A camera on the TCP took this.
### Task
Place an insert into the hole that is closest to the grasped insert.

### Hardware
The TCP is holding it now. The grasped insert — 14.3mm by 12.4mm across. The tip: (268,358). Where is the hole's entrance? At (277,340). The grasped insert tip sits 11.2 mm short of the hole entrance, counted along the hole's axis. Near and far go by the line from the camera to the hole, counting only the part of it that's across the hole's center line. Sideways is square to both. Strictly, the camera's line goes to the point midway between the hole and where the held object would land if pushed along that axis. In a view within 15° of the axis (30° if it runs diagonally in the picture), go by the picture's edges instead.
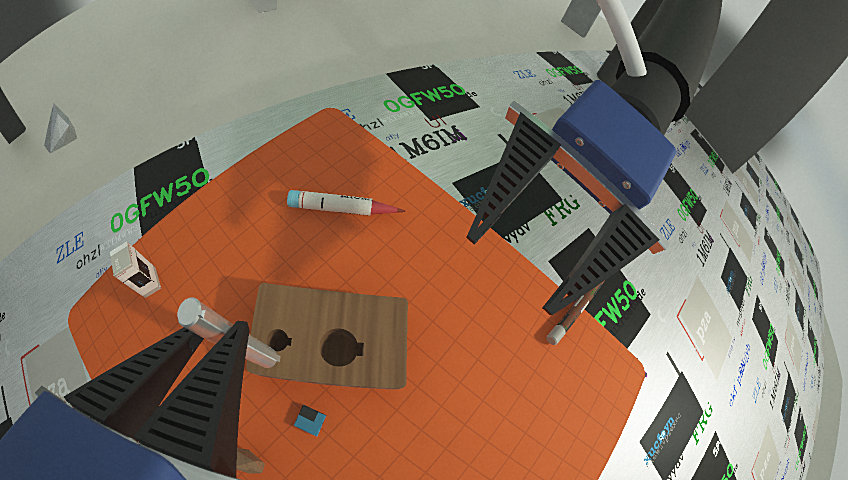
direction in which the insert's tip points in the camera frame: [0.00, 0.53, 0.85]
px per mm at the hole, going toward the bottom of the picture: 1.6
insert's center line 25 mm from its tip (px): (247,347)
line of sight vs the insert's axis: 28°
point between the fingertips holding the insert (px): (225,323)
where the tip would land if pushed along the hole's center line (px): (272,360)
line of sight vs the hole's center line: 16°
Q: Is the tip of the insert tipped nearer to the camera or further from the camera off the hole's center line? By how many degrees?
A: 13° nearer
